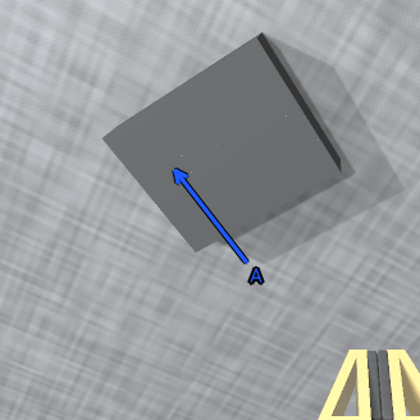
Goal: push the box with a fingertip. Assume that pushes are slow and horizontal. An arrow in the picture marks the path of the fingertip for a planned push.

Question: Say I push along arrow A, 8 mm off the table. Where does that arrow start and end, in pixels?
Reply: From (245, 261) to (175, 171)

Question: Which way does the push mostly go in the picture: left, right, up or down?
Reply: up

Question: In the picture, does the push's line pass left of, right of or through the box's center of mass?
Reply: Left of it

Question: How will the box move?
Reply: It slides, and turns clockwise by about 35° (seen from above).
